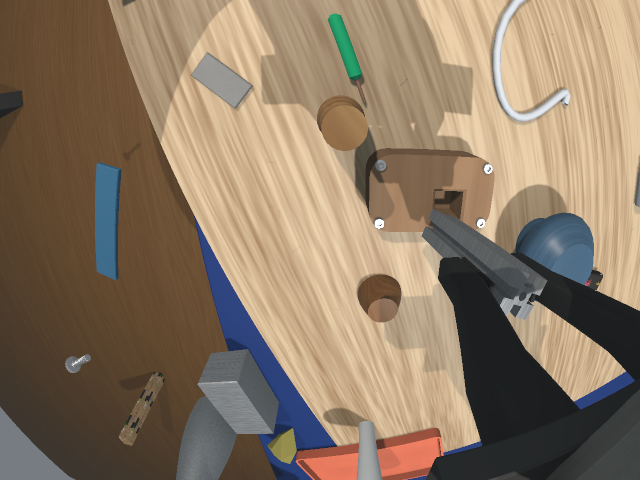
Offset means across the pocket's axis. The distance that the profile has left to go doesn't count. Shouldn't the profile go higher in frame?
Yes

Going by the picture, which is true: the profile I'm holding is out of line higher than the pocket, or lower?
lower

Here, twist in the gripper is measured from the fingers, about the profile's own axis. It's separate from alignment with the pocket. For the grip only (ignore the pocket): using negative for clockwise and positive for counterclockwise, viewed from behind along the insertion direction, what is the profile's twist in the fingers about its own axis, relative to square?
-19.6°

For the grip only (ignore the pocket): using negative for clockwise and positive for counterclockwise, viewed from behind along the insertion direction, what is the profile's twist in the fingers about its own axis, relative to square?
-19.6°

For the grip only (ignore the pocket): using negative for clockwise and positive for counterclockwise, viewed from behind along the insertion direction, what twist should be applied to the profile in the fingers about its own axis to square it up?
19.6°

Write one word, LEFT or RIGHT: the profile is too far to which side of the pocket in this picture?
LEFT

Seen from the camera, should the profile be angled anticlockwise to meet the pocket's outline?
Yes

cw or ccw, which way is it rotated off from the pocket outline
cw

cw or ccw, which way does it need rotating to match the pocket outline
ccw

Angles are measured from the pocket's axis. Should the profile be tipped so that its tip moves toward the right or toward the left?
Its tip should move toward the right.

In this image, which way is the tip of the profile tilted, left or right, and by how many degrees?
Left, 4.9 degrees

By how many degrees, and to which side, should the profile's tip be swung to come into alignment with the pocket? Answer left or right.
4.9 degrees, right

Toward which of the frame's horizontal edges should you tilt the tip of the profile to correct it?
Toward the top edge

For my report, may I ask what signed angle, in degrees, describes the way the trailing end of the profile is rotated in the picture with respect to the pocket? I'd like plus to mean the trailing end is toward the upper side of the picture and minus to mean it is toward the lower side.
+5.1°

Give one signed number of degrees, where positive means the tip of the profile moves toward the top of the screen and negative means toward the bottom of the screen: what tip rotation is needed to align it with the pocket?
5.1
